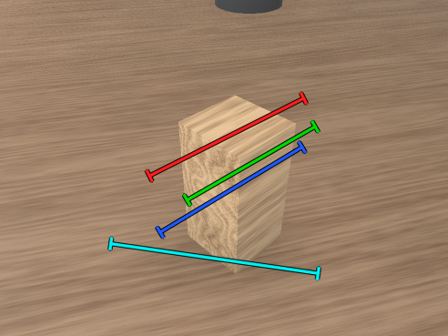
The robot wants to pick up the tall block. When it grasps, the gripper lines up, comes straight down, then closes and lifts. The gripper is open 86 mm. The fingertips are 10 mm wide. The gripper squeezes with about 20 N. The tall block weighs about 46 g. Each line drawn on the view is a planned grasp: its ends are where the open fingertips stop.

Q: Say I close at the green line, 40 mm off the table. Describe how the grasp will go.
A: It's held firmly, and lifts cleanly.
